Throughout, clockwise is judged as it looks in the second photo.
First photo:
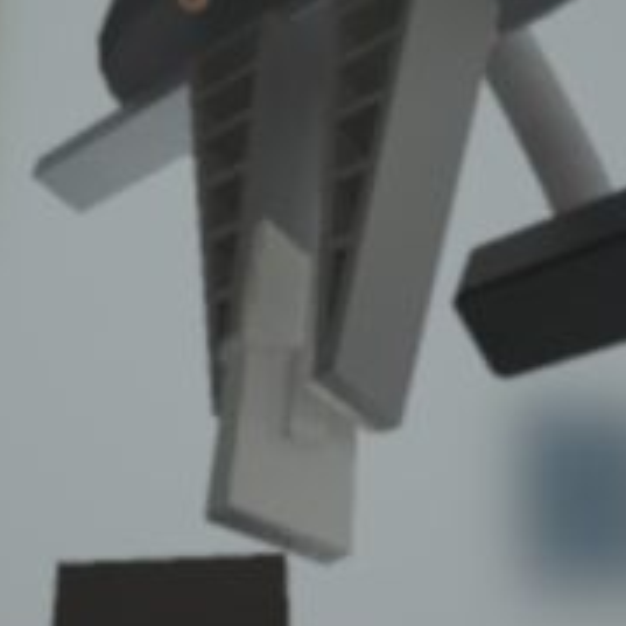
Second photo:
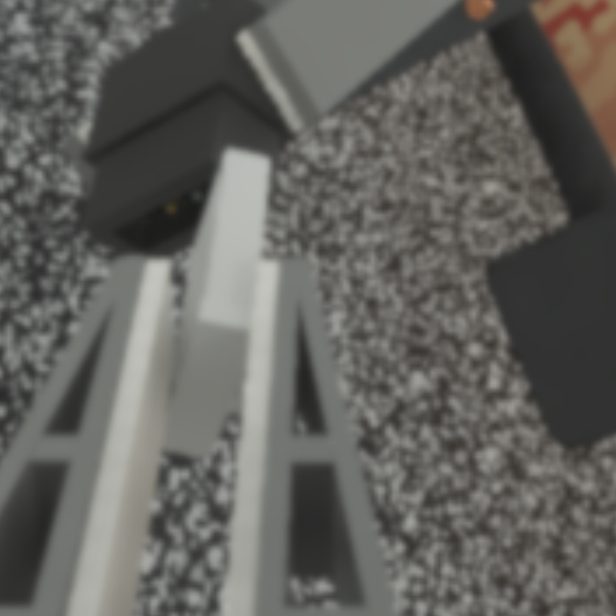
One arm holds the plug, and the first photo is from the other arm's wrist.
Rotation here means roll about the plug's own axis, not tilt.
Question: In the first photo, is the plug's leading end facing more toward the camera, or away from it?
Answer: Toward
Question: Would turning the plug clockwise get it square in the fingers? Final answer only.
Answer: No
